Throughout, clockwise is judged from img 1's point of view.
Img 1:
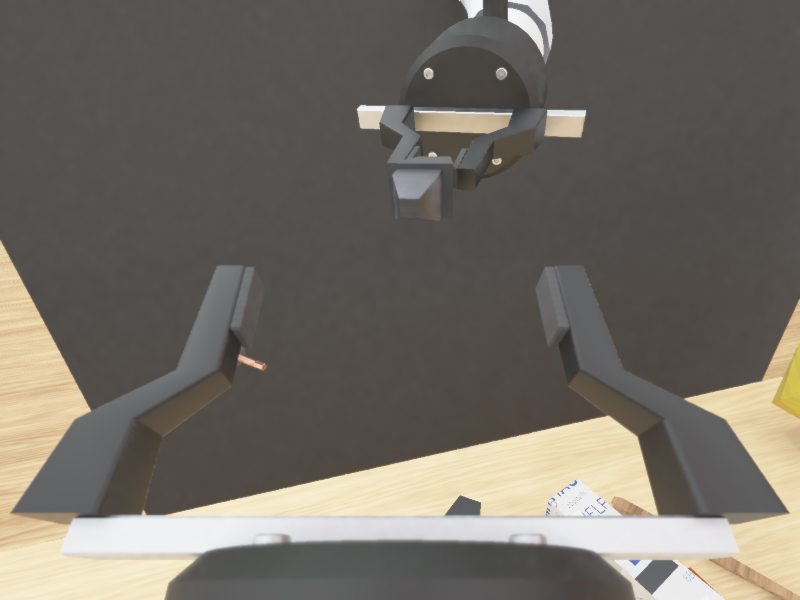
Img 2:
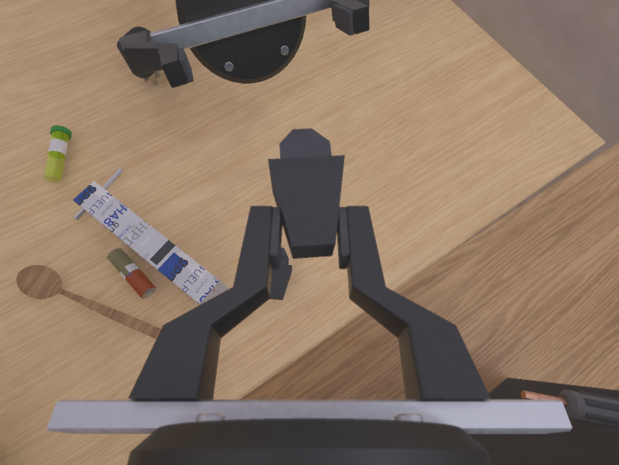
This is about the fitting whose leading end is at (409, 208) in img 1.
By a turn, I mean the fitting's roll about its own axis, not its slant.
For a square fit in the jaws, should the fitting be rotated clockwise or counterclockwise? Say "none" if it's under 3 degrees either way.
none
